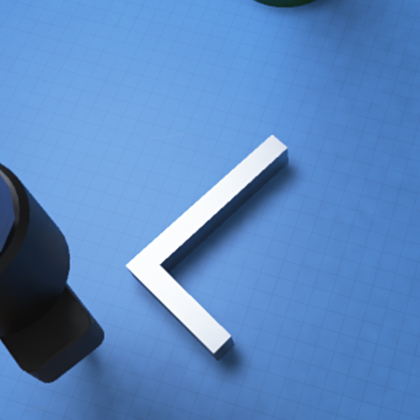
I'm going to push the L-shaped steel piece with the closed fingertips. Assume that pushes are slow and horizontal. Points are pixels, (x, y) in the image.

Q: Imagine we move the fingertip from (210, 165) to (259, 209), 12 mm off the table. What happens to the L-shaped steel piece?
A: It slides, and turns clockwise by about 25° (seen from above).
